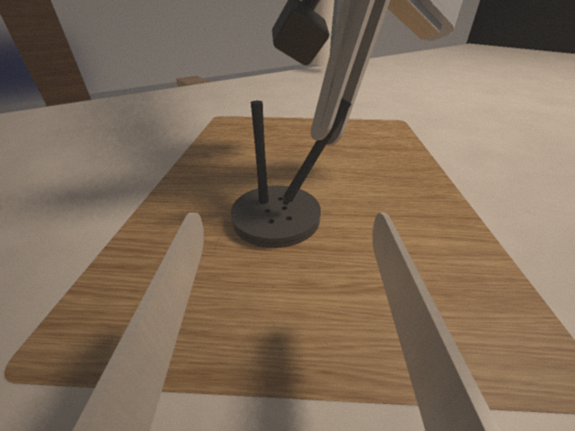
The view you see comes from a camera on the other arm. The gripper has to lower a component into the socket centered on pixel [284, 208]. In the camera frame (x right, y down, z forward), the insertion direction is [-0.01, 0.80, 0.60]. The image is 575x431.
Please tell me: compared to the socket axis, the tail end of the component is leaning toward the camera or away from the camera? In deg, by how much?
6.7° away
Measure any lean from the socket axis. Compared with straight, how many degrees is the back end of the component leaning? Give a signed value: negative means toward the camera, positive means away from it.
+6.7°
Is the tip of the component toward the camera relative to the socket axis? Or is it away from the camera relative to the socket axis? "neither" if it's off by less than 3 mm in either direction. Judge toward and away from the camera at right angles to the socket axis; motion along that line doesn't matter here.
Toward
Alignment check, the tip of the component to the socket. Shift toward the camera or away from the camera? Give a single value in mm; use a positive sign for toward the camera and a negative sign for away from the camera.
-6.4
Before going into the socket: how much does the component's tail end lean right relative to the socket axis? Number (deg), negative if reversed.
+28.8
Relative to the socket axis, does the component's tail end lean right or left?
Right
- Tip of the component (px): (284, 203)
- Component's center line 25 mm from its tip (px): (301, 174)
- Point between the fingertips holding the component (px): (323, 142)
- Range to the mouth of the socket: 21.4 cm
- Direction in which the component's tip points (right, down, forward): [-0.48, 0.76, 0.43]
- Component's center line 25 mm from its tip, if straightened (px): (284, 172)
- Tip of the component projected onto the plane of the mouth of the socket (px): (284, 213)
